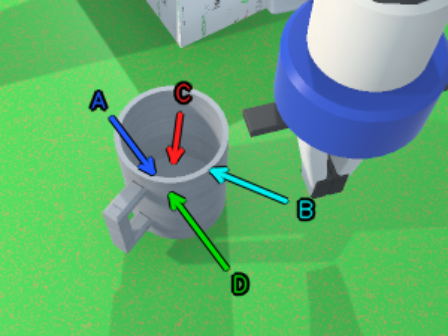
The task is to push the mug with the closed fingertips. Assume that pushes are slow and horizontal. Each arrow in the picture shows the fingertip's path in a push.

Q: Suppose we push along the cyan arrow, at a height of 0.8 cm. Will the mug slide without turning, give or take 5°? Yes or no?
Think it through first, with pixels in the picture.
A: The push goes from (285, 201) to (212, 170).
In the picture, it goes mostly left.
The center of mass is at (169, 177). Projected to the push's height, it's at (172, 196).
The push's line passes above the center of mass.
Pushing left, above the center of mass, turns it counterclockwise.
Answer: No
